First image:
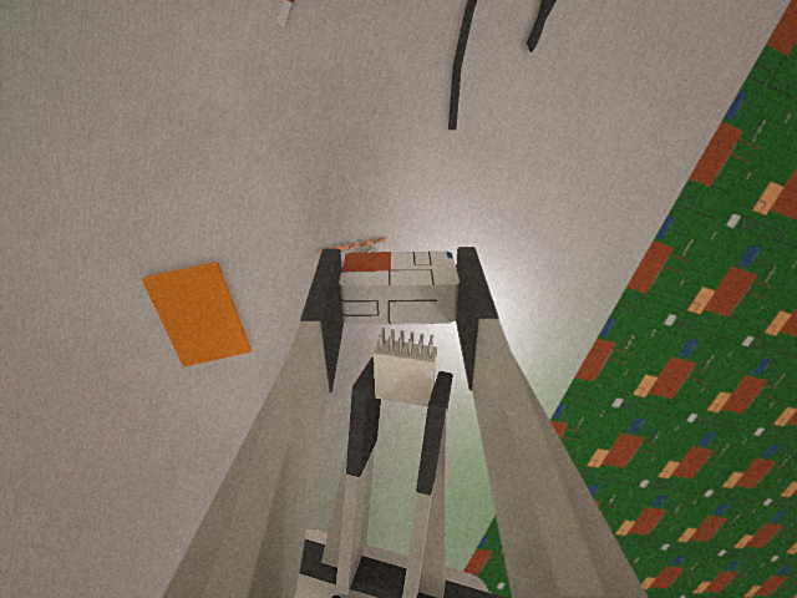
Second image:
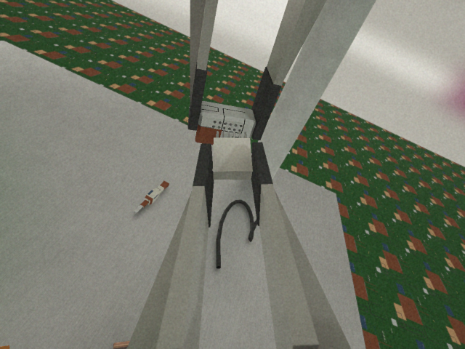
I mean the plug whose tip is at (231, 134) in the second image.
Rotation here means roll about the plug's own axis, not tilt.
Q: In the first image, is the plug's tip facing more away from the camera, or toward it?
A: Toward

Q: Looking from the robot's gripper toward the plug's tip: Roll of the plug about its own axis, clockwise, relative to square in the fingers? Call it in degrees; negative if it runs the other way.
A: 4
